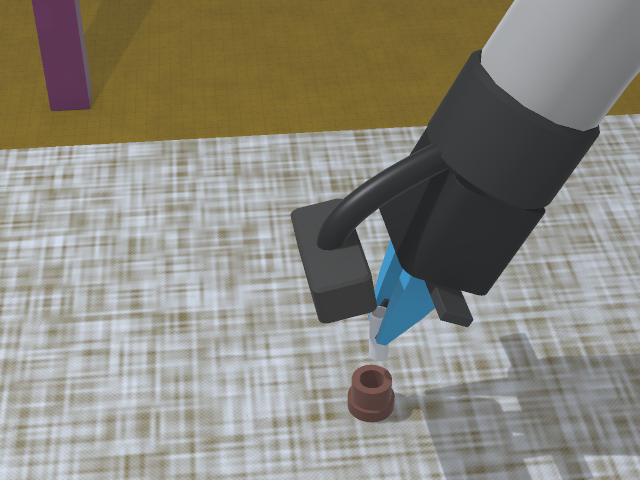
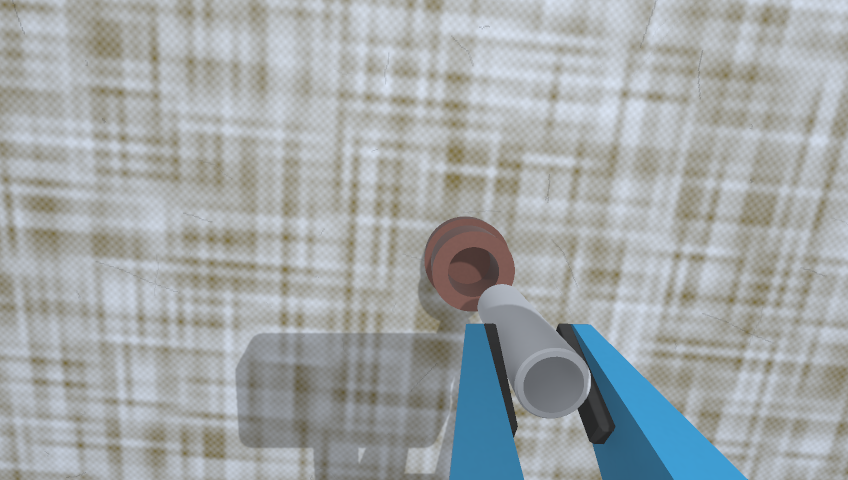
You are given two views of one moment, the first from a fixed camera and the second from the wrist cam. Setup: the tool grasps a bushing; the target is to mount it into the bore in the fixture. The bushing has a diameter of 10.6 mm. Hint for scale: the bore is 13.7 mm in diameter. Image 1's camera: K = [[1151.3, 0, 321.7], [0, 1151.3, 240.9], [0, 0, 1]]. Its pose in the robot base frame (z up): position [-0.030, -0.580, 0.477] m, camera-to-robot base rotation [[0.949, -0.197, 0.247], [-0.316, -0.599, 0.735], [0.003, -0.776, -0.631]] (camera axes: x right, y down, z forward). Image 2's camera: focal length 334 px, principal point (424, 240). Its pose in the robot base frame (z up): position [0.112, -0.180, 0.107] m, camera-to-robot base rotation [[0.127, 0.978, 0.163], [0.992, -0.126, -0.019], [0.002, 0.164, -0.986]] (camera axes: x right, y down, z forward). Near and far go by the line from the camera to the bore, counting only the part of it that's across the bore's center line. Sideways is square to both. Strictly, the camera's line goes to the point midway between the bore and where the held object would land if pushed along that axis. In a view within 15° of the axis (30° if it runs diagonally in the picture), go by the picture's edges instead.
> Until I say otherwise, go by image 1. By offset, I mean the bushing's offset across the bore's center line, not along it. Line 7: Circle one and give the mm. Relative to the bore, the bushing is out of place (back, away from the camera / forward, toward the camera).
Back, away from the camera, 5.1 mm
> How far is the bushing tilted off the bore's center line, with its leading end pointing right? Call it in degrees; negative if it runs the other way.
1
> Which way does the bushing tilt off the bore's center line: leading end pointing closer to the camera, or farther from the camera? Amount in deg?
0°
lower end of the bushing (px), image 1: (378, 354)
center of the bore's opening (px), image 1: (371, 379)
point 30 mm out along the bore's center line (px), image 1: (373, 339)
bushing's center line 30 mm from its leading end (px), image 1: (379, 313)
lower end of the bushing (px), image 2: (500, 306)
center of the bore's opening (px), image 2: (473, 272)
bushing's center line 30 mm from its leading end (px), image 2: (552, 383)
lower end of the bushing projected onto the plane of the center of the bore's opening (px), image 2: (488, 287)
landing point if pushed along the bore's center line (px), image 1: (377, 372)
